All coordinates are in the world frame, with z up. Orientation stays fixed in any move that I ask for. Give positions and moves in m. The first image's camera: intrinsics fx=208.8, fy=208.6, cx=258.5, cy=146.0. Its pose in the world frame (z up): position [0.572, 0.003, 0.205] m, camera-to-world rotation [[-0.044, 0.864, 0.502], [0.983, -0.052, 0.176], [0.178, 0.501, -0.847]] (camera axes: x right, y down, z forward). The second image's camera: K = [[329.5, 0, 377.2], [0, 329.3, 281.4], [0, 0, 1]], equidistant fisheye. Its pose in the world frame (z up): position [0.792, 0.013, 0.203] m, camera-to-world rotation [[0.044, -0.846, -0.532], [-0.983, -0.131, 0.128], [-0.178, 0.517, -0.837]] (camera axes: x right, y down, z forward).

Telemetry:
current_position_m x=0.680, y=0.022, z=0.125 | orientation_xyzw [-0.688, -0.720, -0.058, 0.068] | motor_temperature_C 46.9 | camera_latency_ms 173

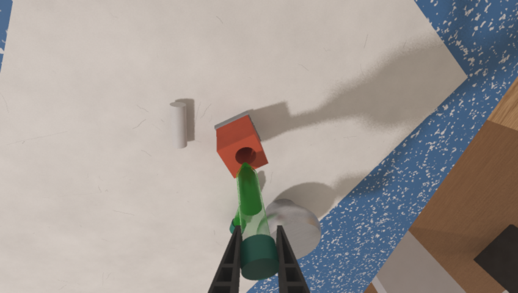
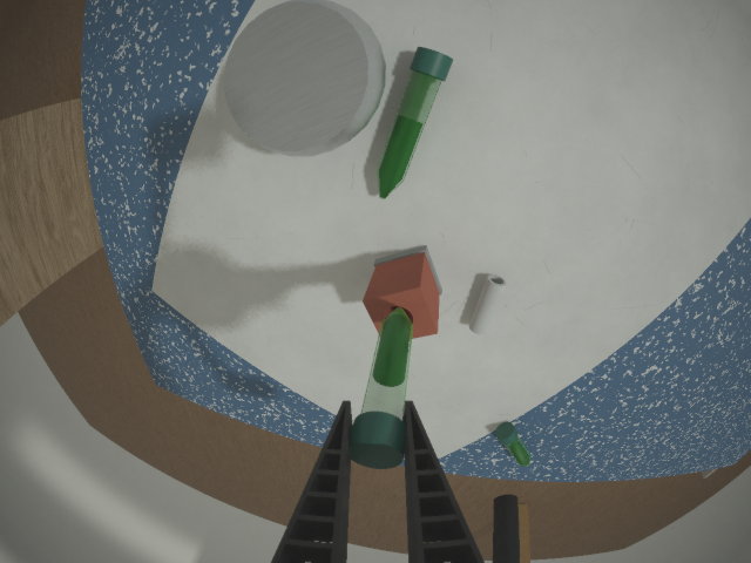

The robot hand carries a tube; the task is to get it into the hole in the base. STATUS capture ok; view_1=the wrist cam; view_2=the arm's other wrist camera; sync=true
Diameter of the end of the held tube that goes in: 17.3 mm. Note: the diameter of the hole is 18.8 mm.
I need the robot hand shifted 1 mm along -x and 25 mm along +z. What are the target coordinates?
x=0.679, y=0.022, z=0.150
